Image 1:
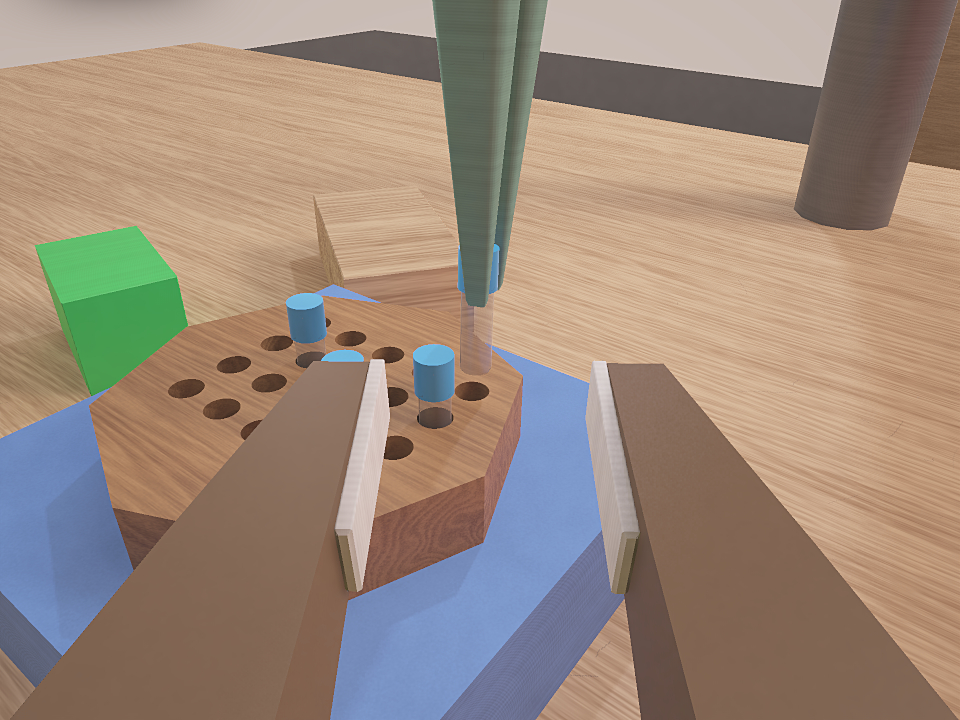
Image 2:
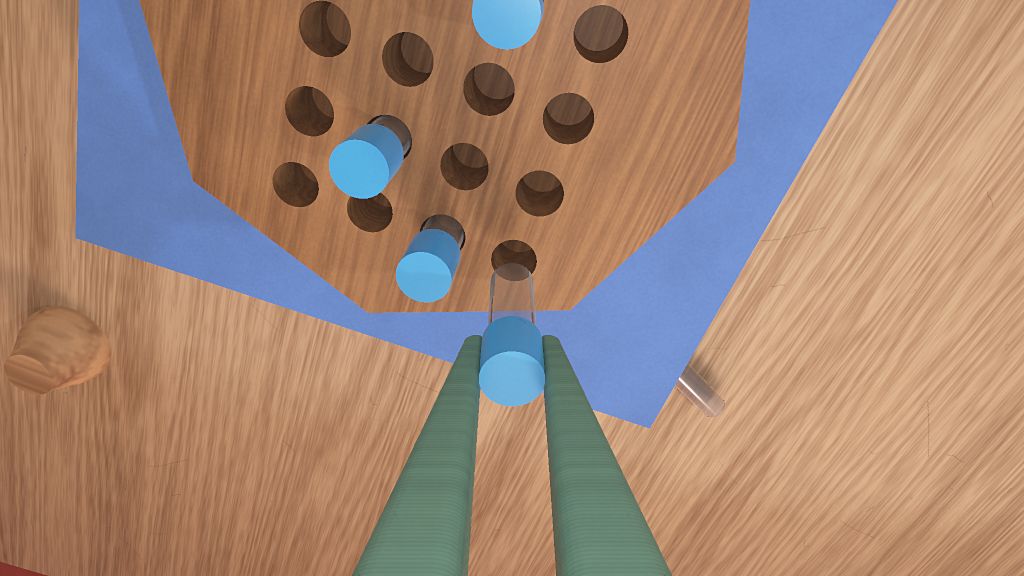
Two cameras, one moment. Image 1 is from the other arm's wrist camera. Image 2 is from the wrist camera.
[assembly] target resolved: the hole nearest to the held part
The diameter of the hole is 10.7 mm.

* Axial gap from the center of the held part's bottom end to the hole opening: 8.1 mm
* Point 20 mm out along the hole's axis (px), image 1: [472, 334]
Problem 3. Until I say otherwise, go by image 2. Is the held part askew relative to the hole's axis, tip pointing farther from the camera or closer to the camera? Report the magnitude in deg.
1° farther
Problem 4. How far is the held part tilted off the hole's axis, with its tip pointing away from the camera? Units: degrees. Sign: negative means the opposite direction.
1
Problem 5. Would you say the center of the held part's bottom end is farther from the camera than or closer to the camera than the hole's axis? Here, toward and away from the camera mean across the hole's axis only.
Farther
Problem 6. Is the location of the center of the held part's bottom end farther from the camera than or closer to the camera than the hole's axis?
Farther
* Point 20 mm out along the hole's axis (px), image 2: [505, 302]
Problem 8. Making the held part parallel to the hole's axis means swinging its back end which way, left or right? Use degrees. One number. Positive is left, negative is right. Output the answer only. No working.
5
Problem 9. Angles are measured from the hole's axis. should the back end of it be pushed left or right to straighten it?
left
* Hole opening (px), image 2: [513, 260]
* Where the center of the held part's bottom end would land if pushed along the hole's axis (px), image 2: [514, 264]
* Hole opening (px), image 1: [471, 391]
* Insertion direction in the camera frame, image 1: [-0.01, 0.85, 0.52]
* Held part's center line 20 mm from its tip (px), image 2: [512, 326]
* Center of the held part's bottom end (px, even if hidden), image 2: [512, 280]
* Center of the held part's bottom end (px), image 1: [475, 368]
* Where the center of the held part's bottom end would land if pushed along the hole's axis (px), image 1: [475, 391]
